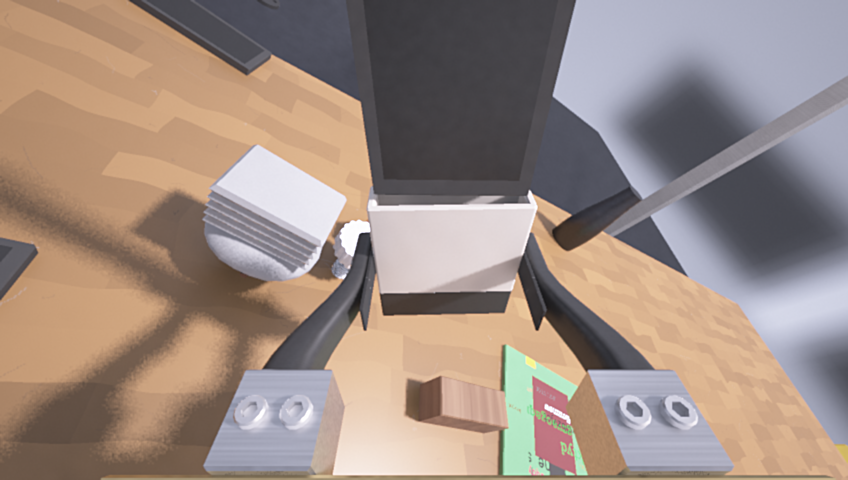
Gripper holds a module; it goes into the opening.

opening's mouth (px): (450, 195)
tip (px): (449, 190)
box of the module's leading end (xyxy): [377, 184, 524, 196]
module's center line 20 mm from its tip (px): (453, 114)
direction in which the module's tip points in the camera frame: [0.01, 0.73, 0.68]
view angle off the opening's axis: 54 deg
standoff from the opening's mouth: 2.2 mm
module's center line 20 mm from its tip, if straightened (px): (455, 114)
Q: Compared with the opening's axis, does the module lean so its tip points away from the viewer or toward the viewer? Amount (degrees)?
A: 1 deg toward
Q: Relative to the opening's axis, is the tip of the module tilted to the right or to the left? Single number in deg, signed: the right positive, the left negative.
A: 1
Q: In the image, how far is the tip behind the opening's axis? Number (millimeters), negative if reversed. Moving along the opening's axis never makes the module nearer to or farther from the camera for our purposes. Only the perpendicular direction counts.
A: -0.7
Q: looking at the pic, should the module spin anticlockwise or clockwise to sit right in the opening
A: anticlockwise
